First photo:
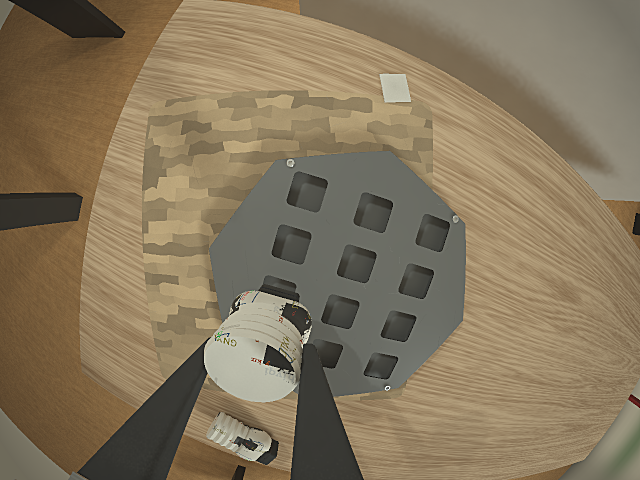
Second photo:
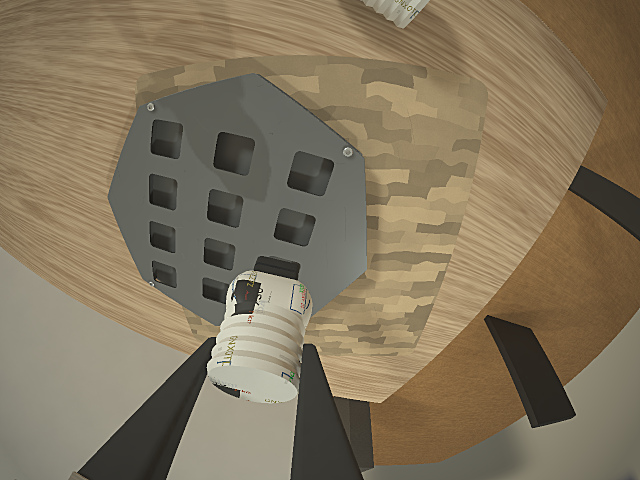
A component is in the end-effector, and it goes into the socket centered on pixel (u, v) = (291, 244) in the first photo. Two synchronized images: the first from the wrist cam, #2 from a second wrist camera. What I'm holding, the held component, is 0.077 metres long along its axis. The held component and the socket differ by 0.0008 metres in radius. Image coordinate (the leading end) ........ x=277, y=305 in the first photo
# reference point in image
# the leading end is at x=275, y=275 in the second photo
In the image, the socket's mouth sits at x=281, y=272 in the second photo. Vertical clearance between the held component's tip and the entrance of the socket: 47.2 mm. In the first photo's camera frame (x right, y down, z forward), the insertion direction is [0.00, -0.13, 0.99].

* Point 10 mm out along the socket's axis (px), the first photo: x=290, y=246
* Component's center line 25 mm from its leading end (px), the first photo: x=270, y=321
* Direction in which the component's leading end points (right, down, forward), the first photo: [0.01, -0.13, 0.99]
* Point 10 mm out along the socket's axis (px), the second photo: x=279, y=279
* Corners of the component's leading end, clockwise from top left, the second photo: x=258, y=255, x=299, y=264, x=291, y=293, x=254, y=285
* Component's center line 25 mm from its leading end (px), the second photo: x=269, y=303
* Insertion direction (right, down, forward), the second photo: [0.04, -0.51, 0.86]
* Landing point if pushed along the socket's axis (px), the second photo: x=285, y=237
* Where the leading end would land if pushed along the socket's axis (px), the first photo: x=285, y=285

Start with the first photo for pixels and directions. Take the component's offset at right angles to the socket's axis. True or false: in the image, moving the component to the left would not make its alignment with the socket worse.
False

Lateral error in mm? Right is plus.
-6 mm

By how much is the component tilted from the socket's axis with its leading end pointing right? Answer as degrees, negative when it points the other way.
1

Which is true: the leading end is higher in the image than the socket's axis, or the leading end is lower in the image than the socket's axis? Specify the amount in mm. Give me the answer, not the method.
34 mm lower

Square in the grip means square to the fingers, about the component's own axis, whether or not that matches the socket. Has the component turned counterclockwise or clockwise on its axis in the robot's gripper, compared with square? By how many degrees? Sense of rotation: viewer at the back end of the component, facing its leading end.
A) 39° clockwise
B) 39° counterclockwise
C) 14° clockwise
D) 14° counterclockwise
C
